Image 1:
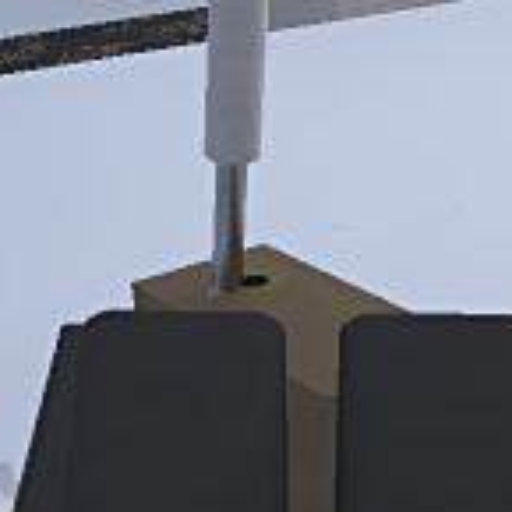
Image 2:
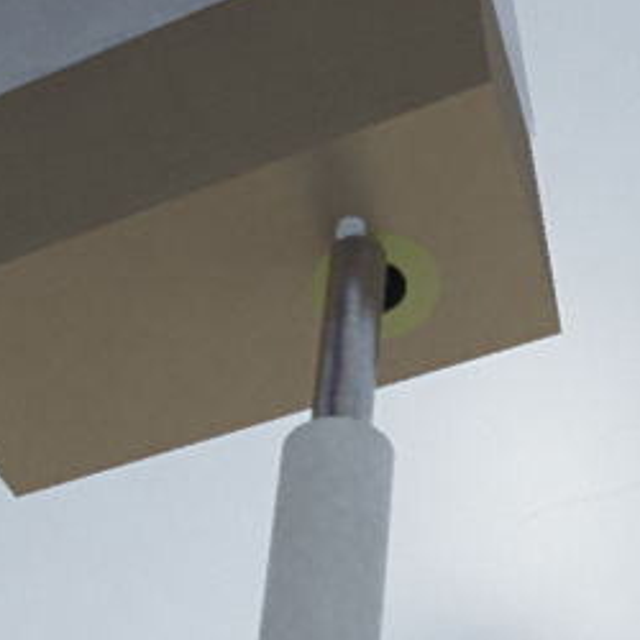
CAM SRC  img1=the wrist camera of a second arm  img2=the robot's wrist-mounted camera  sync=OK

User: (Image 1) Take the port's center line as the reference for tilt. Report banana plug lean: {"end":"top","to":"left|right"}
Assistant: {"end":"top","to":"right"}

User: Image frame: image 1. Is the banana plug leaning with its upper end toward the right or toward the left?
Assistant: Its upper end is leaning toward the right.

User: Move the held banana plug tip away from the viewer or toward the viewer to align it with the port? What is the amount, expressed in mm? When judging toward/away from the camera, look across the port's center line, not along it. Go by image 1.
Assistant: Away, 1.7 mm

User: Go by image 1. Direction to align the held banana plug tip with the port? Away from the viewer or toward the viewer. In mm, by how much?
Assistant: Away, 1.7 mm

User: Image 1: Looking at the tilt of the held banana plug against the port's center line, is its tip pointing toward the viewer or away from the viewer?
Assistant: Away

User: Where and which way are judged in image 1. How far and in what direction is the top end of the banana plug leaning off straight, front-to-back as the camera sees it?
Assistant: 4° toward the camera

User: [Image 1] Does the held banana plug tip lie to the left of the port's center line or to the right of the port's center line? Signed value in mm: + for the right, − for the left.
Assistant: -3.2
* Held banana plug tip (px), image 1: (226, 286)
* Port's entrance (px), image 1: (251, 281)
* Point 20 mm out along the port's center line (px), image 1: (236, 134)
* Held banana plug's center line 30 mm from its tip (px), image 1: (236, 62)
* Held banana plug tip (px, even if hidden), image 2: (358, 250)
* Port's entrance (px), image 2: (374, 288)
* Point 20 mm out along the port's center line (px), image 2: (382, 487)
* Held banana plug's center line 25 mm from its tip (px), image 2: (329, 545)
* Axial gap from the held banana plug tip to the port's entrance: 0.4 mm
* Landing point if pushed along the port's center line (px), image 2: (358, 247)
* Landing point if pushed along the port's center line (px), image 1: (227, 289)

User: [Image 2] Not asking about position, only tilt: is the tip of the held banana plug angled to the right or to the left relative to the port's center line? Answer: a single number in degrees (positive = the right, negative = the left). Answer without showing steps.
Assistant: +5
